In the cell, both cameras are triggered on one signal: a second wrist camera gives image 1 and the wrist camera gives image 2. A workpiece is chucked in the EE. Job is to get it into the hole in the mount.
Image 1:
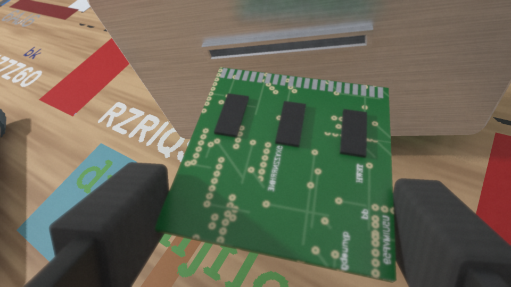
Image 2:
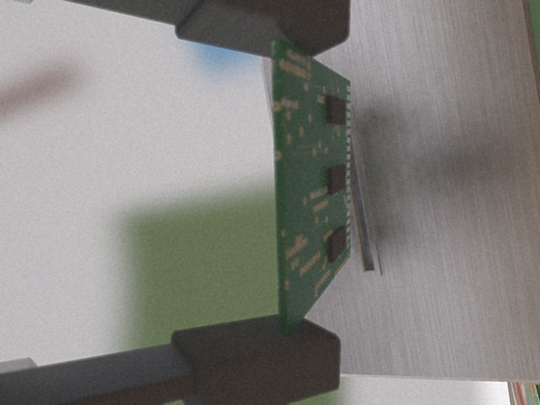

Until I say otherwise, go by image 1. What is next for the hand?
Swing the workpiece's rear end 4 deg right, pivoting on its leading end. Roll it 11 deg counterclockwise, as seen from its rear end. Shift the workpiece 6 mm left. Then push it straight in.
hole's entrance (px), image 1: x=282, y=47
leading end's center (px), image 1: x=300, y=78
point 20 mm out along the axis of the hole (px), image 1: x=275, y=99
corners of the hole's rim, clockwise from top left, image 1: x=208, y=51, x=365, y=36, x=365, y=44, x=211, y=57
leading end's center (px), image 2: x=347, y=171
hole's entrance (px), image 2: x=355, y=192
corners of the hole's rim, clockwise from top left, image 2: x=337, y=114, x=346, y=112, x=373, y=270, x=364, y=271
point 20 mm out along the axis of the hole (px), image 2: x=337, y=197
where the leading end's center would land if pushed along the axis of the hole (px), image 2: x=357, y=171
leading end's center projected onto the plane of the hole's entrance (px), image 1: x=303, y=50
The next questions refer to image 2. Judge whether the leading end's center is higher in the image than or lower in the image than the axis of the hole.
higher
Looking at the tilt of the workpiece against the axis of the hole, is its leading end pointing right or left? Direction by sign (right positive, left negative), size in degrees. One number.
-1
